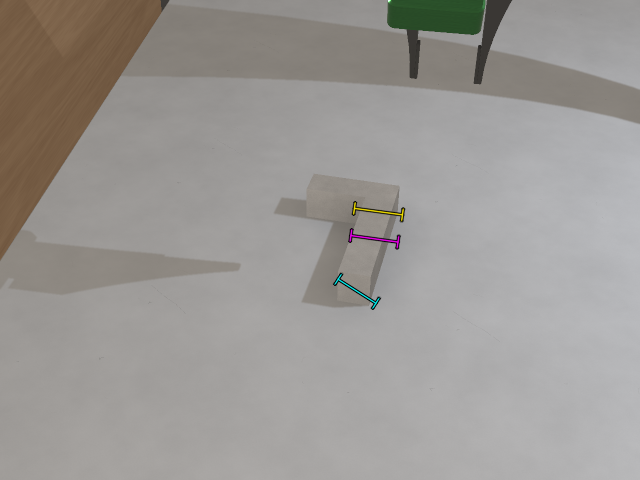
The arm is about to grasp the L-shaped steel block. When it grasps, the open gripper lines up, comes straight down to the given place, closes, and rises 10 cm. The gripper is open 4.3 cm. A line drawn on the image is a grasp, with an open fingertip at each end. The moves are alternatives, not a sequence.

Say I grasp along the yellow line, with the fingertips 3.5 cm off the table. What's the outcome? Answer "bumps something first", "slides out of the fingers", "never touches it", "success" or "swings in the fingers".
never touches it

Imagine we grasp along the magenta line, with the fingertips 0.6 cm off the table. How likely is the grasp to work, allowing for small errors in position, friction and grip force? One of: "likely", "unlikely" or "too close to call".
likely
